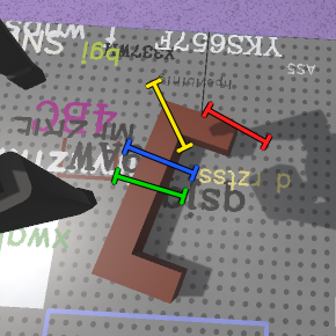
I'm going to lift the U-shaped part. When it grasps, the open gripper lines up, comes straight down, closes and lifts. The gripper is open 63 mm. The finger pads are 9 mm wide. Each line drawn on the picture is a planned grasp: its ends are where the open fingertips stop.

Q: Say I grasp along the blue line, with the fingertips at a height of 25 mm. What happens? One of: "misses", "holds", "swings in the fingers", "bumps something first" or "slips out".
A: holds
